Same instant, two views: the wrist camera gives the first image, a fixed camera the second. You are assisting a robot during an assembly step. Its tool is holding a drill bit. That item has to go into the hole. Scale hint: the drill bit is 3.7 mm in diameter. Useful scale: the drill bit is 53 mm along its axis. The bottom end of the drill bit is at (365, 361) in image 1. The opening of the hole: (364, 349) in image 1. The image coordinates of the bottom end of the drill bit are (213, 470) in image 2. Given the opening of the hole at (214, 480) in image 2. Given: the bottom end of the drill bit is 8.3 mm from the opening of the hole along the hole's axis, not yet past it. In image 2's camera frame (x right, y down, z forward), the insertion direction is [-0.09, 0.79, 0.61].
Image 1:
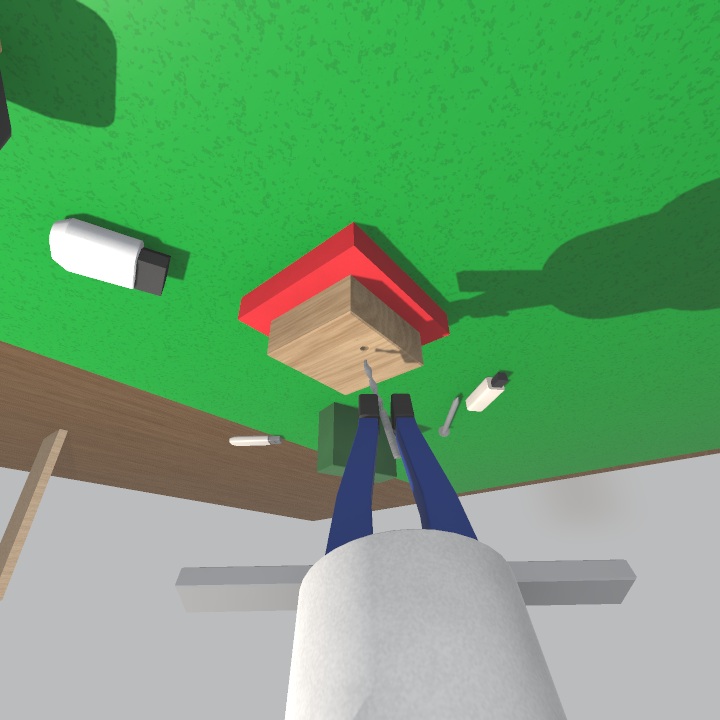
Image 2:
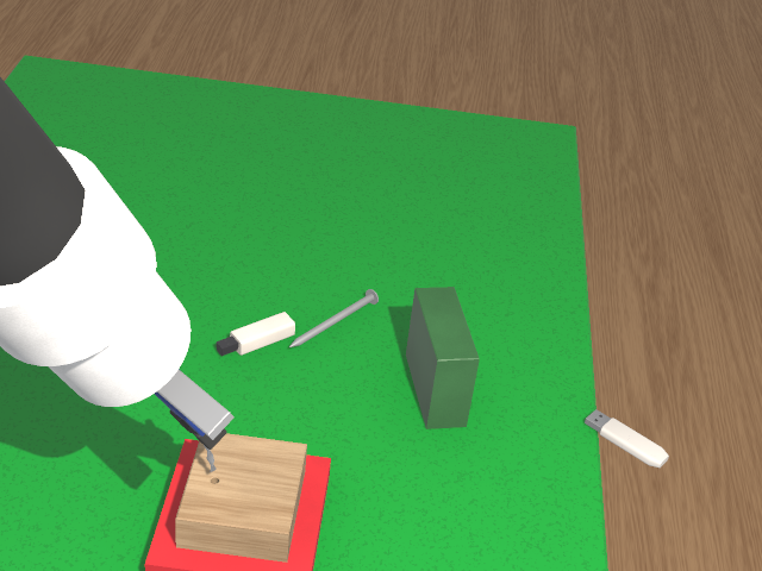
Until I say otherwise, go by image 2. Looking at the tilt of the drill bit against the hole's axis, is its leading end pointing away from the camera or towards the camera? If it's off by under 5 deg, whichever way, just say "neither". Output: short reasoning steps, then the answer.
Leading end at (213, 470)
10 mm back along its center line: (209, 455)
If it were straight, that would be at (213, 457)
The difference has a component of 2.4 px away from the camera
At about 1.41 px/mm, that's 2.4 / 1.41 = 1.7 mm
Its tail end leans asin(1.7 / 10) = 10° that way, so its leading end points towards the camera
Answer: Towards
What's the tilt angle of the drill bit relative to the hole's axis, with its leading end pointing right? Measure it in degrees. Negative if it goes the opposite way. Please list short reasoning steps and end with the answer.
Leading end at (213, 470)
10 mm back along its center line: (209, 455)
If it were straight, that would be at (213, 457)
The difference has a component of 3.8 px left
At about 1.95 px/mm, that's 3.8 / 1.95 = 1.9 mm
Its tail end leans asin(1.9 / 10) = 11° that way, so its leading end points right
Answer: 11
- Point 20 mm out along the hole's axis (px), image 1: (365, 382)
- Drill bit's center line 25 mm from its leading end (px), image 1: (379, 403)
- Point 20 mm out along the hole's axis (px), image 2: (214, 453)
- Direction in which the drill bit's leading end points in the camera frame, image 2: [0.12, 0.87, 0.49]
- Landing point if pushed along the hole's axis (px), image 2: (213, 481)
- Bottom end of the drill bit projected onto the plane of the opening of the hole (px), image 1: (364, 347)
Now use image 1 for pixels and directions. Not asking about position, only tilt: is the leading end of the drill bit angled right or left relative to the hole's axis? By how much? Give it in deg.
15 deg left
